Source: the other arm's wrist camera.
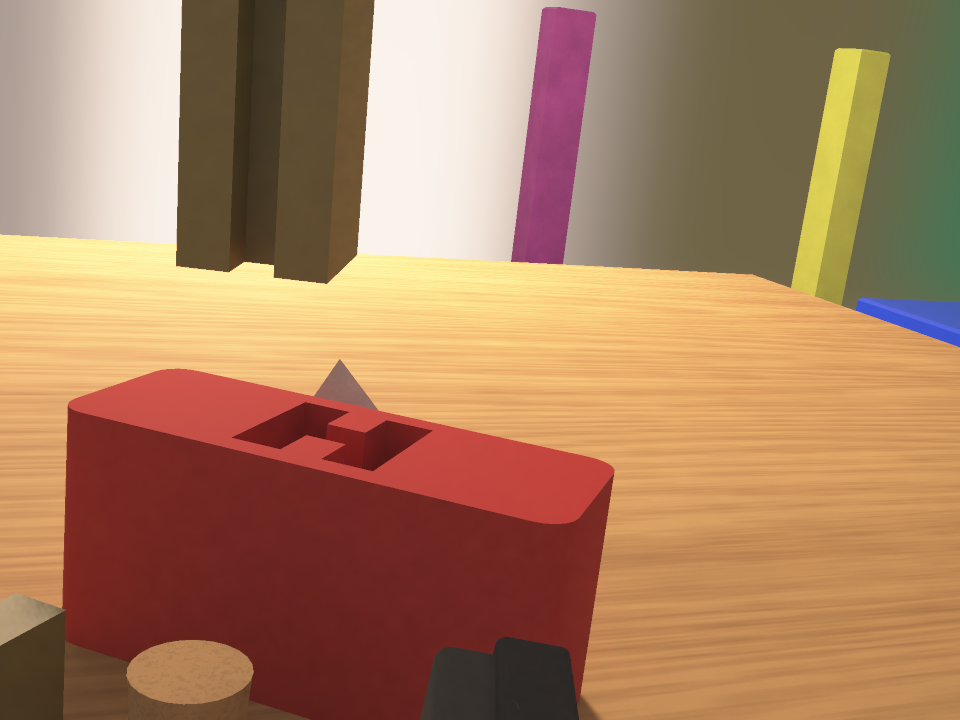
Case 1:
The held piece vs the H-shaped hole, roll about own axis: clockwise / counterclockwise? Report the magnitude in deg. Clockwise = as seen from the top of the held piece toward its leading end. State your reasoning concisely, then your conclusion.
Across its leading end, its midline runs from (201, 252) to (343, 268)
Matched to the H-shaped hole, that would run from (209, 248) to (336, 272)
So it's rolled about 15° counterclockwise
Answer: Counterclockwise, 15°
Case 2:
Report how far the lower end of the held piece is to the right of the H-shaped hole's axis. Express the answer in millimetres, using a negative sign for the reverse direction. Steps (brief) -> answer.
Leading end at (271, 260), H-shaped hole at (336, 433)
Gap along the axis ≈ 39.8 mm
Pushed straight in, it lands at (261, 403)
Its miss has a component of 76.9 px left
Scale that way ≈ 3.81 px/mm
Offset = 76.9 / 3.81 = 20.2 mm
Answer: -20.2
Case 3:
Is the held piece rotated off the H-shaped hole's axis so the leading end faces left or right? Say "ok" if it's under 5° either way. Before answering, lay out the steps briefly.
Leading end at (271, 260)
50 mm back along its center line: (280, 66)
If it were straight, that would be at (285, 66)
The difference has a component of 4.3 px left
At about 4.03 px/mm, that's 4.3 / 4.03 = 1.1 mm
Its top leans asin(1.1 / 50) = 1° that way, so its leading end points right
Answer: ok
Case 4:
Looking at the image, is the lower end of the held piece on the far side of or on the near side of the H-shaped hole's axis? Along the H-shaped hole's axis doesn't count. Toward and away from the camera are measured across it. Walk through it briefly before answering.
Leading end at (271, 260), H-shaped hole at (336, 433)
Gap along the axis ≈ 39.8 mm
Pushed straight in, it lands at (261, 403)
Its miss has a component of 24.9 px to the far side
Scale that way ≈ 1.16 px/mm
Offset = 24.9 / 1.16 = 21.5 mm
Answer: Far side
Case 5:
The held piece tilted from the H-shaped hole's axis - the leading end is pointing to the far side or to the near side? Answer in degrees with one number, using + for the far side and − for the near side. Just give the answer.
2
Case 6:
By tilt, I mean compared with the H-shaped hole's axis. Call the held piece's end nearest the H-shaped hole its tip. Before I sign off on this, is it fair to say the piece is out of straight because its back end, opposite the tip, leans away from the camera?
No
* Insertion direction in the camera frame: [-0.11, 0.96, 0.24]
